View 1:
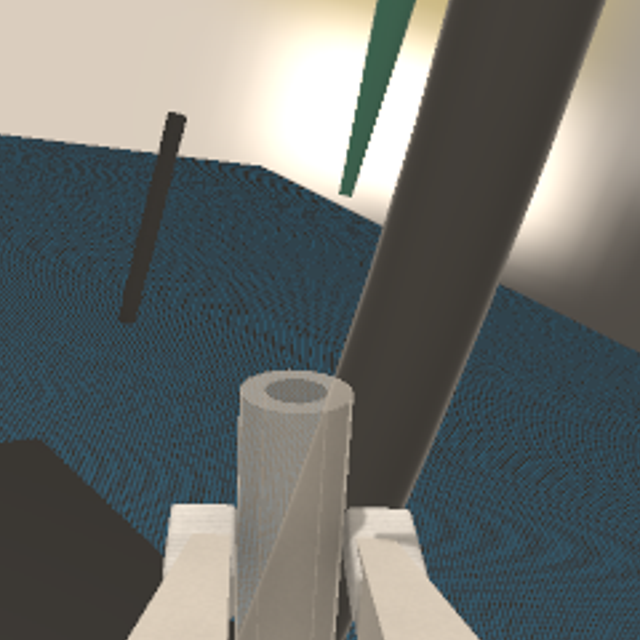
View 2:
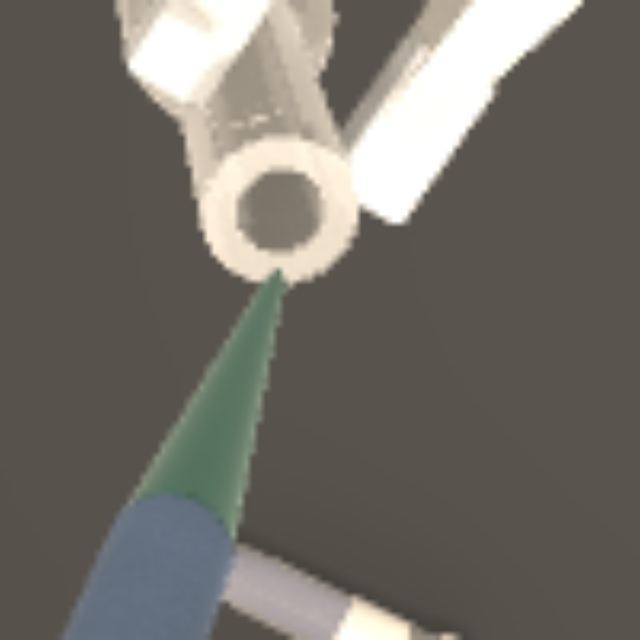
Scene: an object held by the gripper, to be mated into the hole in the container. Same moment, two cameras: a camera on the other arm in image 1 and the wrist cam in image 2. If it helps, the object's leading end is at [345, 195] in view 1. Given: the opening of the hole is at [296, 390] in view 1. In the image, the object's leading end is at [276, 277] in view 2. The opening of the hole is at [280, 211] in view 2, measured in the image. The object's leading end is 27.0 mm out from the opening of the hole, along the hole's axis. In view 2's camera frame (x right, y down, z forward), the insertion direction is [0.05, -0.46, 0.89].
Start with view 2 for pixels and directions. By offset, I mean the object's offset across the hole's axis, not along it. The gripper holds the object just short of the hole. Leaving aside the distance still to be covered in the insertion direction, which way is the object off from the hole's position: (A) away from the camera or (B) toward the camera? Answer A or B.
B
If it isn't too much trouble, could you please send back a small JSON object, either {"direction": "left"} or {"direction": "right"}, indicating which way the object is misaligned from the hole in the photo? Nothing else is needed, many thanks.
{"direction": "left"}
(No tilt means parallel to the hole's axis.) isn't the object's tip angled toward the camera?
no
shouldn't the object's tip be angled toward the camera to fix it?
yes
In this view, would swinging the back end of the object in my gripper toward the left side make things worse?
Yes
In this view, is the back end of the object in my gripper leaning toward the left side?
Yes
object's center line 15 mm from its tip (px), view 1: [378, 69]
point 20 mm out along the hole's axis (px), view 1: [303, 246]
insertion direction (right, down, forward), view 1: [-0.01, 0.90, 0.44]
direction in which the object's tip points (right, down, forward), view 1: [-0.22, 0.91, 0.34]
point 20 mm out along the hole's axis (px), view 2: [301, 288]
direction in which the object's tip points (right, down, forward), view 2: [0.28, -0.43, 0.86]
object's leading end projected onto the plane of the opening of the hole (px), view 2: [250, 173]
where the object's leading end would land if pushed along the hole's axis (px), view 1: [331, 396]
